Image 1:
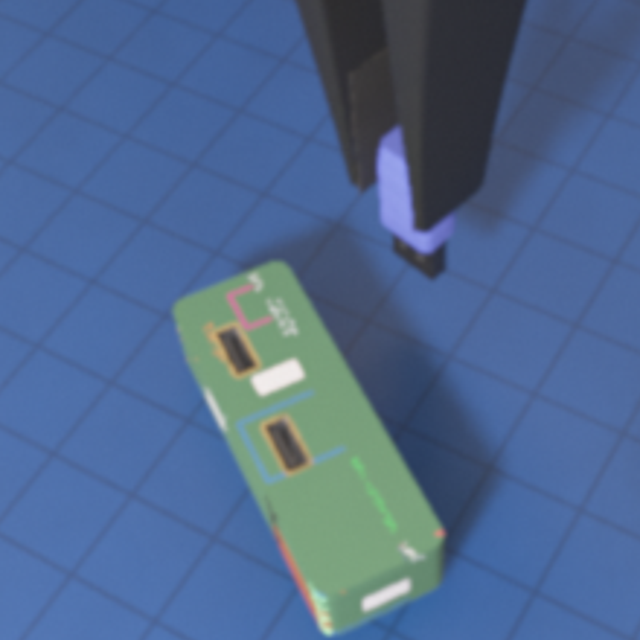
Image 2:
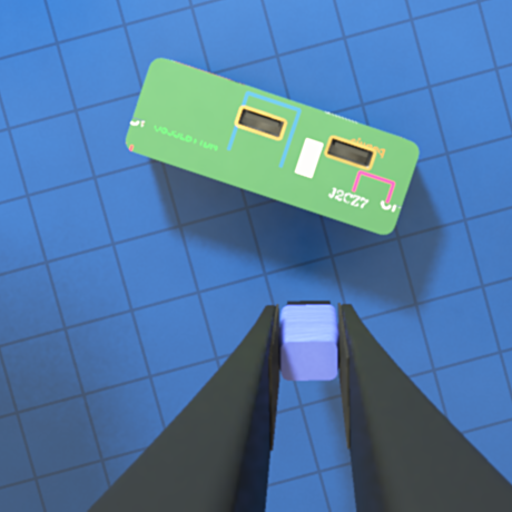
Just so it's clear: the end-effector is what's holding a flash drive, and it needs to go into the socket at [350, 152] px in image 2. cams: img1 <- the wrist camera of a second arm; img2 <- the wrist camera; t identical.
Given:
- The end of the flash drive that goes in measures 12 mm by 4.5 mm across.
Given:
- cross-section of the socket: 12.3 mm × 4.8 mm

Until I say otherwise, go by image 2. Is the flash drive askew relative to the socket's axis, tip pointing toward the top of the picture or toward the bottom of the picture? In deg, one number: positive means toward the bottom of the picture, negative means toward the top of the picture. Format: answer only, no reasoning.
0
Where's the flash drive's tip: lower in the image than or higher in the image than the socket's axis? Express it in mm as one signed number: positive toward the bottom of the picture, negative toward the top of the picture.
43.3
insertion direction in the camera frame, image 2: [-0.01, -0.02, 1.00]
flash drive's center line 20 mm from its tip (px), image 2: x=308, y=334
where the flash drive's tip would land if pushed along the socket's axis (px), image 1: x=419, y=262
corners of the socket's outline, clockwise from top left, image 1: x=215, y=333, x=235, y=324, x=258, y=366, x=237, y=375
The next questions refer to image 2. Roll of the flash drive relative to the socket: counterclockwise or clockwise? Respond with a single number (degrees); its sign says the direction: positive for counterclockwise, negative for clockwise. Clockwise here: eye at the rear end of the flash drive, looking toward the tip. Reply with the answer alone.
19
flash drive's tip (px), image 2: x=308, y=308
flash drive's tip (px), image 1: x=419, y=261
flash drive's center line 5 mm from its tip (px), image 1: x=419, y=247
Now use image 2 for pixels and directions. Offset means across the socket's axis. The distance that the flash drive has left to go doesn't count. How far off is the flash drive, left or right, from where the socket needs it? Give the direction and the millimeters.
11.5 mm left
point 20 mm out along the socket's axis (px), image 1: x=222, y=292
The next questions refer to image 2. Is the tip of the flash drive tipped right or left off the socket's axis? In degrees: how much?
0°
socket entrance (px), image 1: x=236, y=350
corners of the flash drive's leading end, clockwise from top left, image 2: x=287, y=300, x=330, y=300, x=330, y=316, x=287, y=316
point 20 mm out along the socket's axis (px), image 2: x=355, y=159
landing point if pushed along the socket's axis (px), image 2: x=308, y=308
